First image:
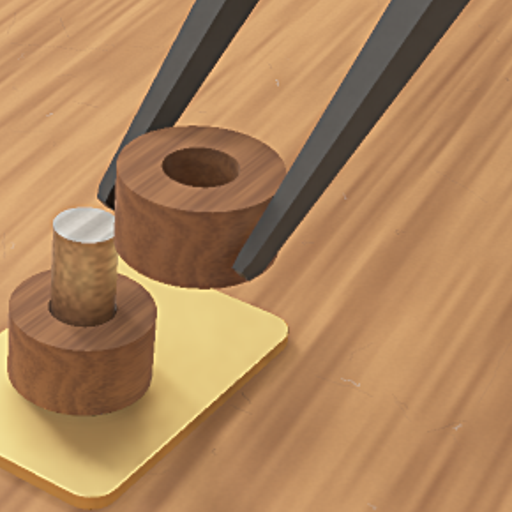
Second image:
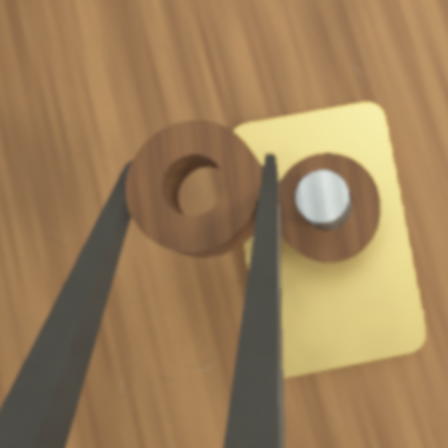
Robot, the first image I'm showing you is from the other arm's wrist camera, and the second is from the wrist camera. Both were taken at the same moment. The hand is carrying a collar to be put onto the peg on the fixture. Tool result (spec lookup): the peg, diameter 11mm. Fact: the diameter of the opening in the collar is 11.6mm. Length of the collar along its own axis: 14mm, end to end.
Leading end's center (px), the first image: (195, 243)
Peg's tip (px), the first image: (86, 224)
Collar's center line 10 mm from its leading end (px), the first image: (199, 187)
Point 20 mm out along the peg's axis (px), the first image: (91, 116)
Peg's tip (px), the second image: (322, 196)
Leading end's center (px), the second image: (207, 195)
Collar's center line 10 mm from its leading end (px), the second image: (197, 187)
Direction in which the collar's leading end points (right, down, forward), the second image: [-0.02, 0.26, 0.96]
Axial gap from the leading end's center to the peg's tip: 7.2 mm
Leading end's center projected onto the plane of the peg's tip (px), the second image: (214, 200)
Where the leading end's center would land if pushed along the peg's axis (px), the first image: (192, 282)

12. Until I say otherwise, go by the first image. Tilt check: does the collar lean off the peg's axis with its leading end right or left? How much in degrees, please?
1 degree right

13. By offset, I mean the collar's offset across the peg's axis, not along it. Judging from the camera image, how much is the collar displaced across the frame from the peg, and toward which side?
17.3 mm toward the right

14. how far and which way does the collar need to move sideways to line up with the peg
17.3 mm left

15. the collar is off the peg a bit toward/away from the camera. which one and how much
toward, 14.9 mm

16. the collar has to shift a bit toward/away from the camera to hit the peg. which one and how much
away, 14.9 mm

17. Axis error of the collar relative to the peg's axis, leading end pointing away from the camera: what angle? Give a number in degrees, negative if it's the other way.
1

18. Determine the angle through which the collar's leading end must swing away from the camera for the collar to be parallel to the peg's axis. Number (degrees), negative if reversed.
-1
